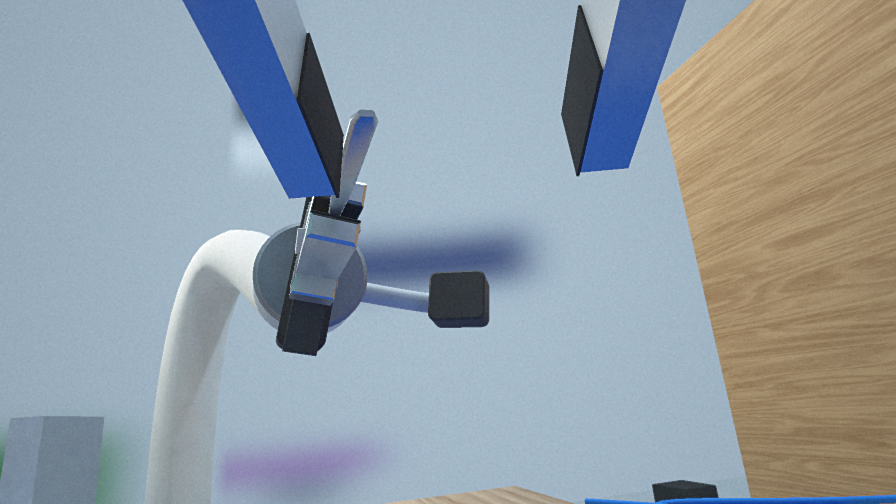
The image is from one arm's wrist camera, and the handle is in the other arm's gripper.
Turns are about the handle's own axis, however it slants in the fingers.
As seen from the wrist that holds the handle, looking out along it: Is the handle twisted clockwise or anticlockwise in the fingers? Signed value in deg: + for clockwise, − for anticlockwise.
15

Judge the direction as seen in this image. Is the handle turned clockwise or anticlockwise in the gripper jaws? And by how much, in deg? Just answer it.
anticlockwise, 15°
